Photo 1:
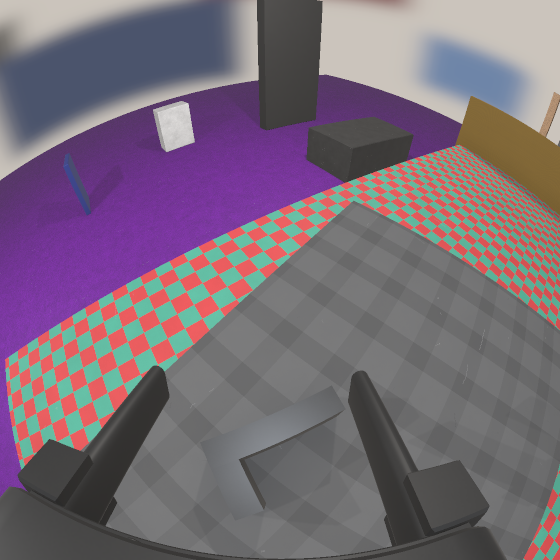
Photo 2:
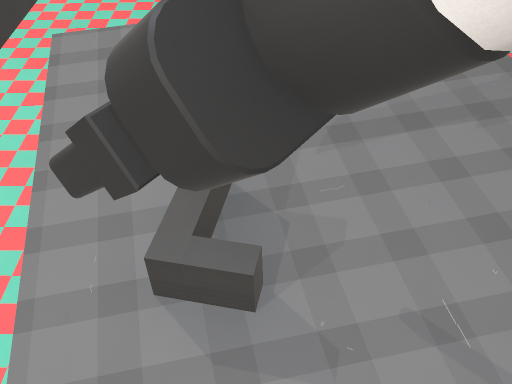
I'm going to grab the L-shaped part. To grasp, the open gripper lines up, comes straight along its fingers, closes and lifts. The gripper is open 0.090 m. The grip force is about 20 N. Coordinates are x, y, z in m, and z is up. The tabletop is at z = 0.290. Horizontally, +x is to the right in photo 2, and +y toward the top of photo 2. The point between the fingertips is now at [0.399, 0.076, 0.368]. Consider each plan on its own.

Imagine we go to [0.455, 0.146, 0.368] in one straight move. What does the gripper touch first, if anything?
Nothing

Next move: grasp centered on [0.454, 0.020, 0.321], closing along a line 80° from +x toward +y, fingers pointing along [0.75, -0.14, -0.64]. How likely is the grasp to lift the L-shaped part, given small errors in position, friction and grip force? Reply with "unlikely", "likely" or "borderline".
likely

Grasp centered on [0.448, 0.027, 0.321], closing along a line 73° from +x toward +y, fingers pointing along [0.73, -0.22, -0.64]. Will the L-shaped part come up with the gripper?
Yes

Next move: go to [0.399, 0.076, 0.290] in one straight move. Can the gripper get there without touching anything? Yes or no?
No

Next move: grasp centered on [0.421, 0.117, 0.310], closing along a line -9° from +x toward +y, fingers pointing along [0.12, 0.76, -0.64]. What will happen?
It's held firmly, and lifts cleanly.

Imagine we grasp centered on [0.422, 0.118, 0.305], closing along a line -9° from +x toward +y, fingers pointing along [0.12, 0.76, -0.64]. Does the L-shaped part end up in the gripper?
Yes.

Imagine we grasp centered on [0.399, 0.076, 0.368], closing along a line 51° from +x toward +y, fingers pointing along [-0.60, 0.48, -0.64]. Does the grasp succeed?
No

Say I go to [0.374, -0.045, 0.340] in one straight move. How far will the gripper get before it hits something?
All the way

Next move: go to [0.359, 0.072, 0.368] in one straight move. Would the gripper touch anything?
No.

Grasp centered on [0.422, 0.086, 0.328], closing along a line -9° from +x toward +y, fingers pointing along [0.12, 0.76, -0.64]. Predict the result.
It slips out as the fingers close.
